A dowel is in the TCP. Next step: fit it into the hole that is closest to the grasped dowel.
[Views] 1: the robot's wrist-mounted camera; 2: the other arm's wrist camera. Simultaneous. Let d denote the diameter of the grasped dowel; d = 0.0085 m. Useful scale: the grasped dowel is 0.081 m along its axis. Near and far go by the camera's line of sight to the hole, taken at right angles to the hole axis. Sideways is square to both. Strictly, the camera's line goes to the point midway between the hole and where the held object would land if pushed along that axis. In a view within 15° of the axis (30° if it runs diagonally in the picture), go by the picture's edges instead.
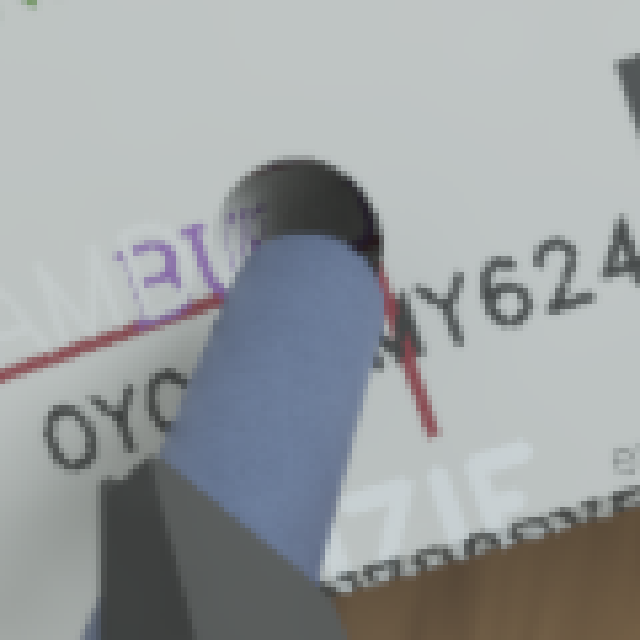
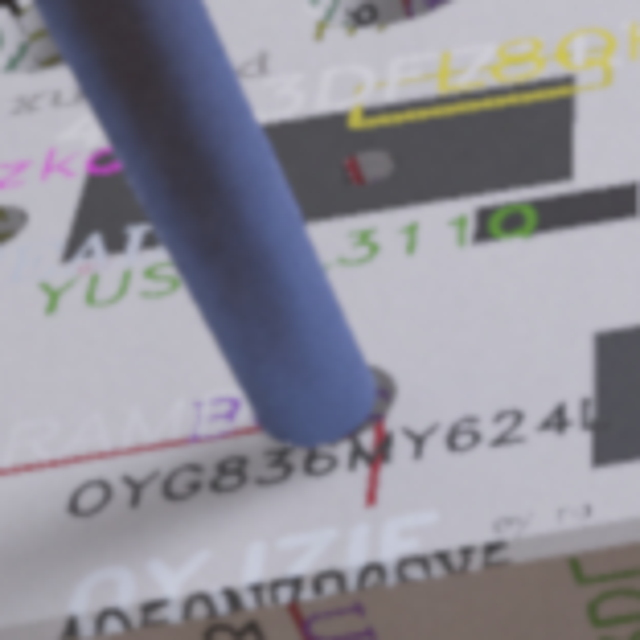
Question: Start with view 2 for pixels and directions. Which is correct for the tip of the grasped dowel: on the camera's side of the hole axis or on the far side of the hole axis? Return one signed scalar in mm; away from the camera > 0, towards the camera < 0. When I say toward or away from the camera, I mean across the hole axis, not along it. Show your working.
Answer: View 2: tip at (317, 402), hole at (331, 404)
View 1: tip at (306, 306), hole at (297, 245)
Let g be the gap along the axis, d the offset away from view 2's camera, and s the offset to the right in view 2
s ≈ -0.8 mm
In view 2 it looks 0.5 mm out along the axis: 0.81 g + 0.59 d = 0.5
In view 1 it looks 3.2 mm across the axis (down is positive): -0.95 d - 0.32 s = 3.2
Solving: g = 2.9 mm, d = -3.1 mm
So: -3.1

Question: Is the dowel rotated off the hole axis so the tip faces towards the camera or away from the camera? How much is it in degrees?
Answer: away, 15 degrees

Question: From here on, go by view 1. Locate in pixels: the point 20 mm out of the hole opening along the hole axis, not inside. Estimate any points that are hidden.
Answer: (186, 284)

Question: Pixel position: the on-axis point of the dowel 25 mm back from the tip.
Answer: (243, 493)

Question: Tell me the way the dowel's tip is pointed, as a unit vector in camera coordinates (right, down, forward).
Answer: [0.18, -0.42, 0.89]

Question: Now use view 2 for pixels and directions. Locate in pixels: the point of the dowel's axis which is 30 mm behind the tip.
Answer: (177, 119)

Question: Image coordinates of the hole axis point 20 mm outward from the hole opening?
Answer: (235, 181)

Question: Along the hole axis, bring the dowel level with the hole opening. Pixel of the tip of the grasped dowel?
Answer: (330, 432)

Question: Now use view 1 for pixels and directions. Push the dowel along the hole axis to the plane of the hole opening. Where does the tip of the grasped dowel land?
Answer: (320, 300)

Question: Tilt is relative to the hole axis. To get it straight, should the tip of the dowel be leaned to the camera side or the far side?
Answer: Lean it 3° to the camera side.
